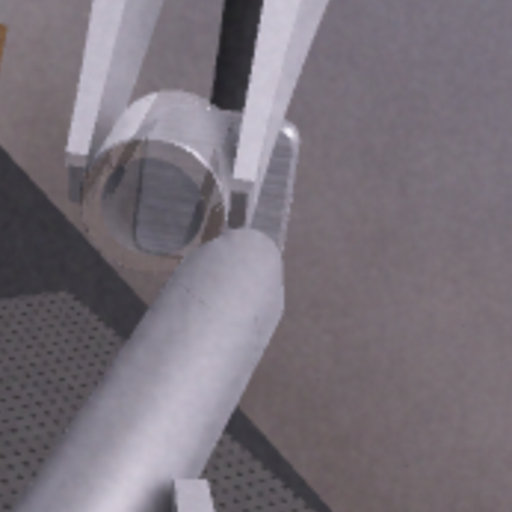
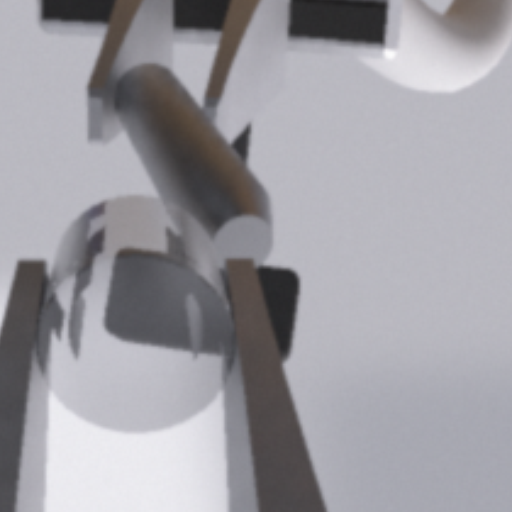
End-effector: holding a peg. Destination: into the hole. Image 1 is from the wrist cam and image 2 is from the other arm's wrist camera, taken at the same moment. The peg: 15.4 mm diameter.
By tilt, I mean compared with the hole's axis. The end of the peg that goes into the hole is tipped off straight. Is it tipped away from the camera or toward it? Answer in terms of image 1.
toward
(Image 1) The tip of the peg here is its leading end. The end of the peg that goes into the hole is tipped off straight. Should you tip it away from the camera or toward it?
away
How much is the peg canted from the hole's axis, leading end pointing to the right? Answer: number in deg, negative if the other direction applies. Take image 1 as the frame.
9
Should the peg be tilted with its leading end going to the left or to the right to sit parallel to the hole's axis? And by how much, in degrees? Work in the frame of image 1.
left, 9 degrees
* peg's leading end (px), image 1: (249, 258)
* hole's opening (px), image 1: (151, 207)
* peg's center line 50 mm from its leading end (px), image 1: (108, 495)
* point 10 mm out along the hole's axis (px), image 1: (139, 234)
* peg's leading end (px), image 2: (243, 244)
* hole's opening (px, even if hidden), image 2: (135, 273)
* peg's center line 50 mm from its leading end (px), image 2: (168, 129)
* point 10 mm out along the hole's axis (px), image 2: (135, 249)
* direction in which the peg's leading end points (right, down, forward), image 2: [0.18, 0.38, -0.91]
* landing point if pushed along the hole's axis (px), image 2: (252, 273)
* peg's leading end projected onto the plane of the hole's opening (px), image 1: (256, 224)
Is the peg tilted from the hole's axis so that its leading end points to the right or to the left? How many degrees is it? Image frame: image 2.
right, 9 degrees
